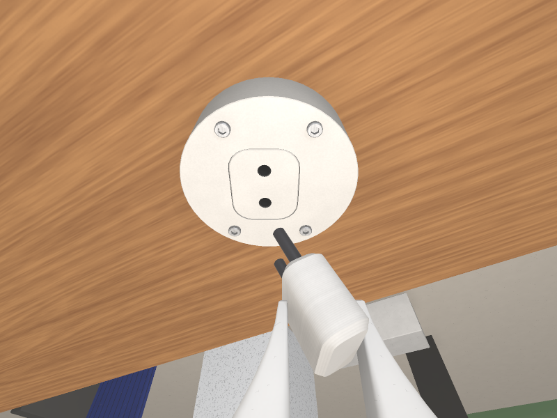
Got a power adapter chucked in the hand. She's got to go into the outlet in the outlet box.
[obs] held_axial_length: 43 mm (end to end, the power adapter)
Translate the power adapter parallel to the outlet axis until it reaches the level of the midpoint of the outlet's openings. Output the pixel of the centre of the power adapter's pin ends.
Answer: (276, 185)
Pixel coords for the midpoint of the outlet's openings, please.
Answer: (264, 187)
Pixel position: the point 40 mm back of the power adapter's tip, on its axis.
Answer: (338, 346)
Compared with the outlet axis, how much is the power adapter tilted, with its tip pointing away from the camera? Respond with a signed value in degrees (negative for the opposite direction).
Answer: -6
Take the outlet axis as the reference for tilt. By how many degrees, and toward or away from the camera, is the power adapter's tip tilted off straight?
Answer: 6 degrees, toward the camera.
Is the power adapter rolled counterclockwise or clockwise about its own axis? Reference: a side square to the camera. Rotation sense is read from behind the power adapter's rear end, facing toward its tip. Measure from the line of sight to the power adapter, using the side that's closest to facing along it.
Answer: clockwise
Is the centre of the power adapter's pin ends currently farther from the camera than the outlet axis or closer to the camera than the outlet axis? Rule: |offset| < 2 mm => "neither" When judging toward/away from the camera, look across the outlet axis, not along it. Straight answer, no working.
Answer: neither
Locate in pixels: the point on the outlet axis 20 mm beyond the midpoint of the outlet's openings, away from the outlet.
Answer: (263, 213)
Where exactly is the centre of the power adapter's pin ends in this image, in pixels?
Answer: (278, 247)
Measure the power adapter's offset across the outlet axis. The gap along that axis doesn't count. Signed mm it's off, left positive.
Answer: -5.9 mm
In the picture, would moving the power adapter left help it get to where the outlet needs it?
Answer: Yes
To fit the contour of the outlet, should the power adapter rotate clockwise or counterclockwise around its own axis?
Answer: clockwise
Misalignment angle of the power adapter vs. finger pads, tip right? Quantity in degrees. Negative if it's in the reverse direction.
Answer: -26
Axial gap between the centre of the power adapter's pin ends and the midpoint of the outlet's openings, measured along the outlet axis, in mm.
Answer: 40.8 mm
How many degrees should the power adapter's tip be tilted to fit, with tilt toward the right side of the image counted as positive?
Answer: 25°
